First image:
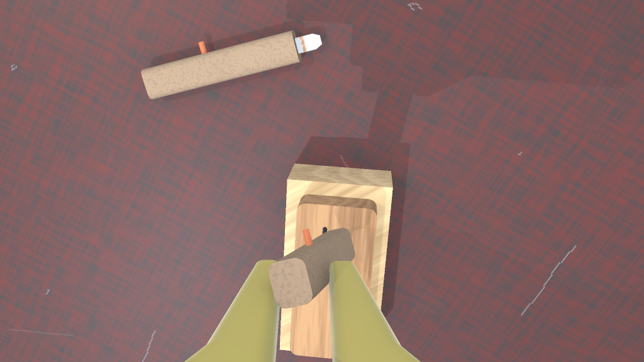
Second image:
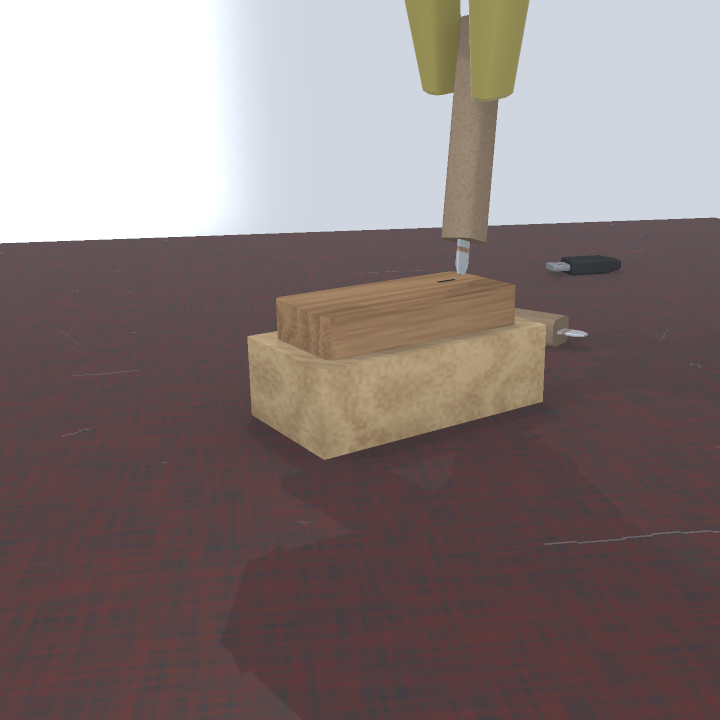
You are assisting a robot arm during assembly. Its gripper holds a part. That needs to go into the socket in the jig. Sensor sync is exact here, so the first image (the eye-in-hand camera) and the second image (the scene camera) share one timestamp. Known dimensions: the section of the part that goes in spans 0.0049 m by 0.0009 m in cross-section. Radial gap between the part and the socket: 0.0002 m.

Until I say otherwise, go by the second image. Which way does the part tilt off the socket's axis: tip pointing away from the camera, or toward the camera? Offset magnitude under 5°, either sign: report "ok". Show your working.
If it were straight, the part would be seen about 79° from end-on
It's seen about 95° from end-on
Its tail end leans 95 - 79 = 16° away from the camera, so its tip points toward the camera
So: toward

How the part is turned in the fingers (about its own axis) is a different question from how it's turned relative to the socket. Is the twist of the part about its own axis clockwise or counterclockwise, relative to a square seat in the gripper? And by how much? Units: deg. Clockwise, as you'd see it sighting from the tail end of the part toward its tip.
15° counterclockwise

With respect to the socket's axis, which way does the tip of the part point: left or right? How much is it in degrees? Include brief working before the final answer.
Tip at (460, 274)
30 mm back along its center line: (472, 141)
If it were straight, that would be at (463, 137)
The difference has a component of 9.7 px right
At about 4.56 px/mm, that's 9.7 / 4.56 = 2.1 mm
Its tail end leans asin(2.1 / 30) = 4° that way, so its tip points left
So: 4° left

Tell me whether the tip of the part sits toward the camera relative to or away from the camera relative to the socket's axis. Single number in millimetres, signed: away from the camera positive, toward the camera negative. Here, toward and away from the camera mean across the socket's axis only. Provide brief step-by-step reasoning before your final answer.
The second image: tip at (460, 274), socket at (446, 280)
The first image: tip at (344, 242), socket at (324, 235)
Let g be the gap along the axis, d the offset away from the second image's camera, and s the offset to the right in the second image
s ≈ 3.3 mm
In the second image it looks 1.4 mm out along the axis: 0.98 g + 0.2 d = 1.4
In the first image it looks 6.0 mm across the axis (right is positive): -0.85 d + 0.53 s = 6.0
Solving: g = 2.4 mm, d = -5.0 mm
So: -5.0

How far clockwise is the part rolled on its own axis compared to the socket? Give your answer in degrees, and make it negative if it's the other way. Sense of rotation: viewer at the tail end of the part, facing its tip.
-20

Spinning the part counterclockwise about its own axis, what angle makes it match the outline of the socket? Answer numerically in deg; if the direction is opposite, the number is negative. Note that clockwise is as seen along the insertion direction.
-20

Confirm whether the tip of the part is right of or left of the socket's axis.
right
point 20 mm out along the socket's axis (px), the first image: (318, 263)
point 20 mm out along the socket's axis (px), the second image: (447, 193)
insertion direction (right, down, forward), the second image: [0.02, 0.96, 0.29]
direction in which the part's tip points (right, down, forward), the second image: [-0.08, 1.00, 0.03]
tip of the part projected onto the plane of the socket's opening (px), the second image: (460, 285)
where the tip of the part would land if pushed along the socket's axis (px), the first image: (344, 238)
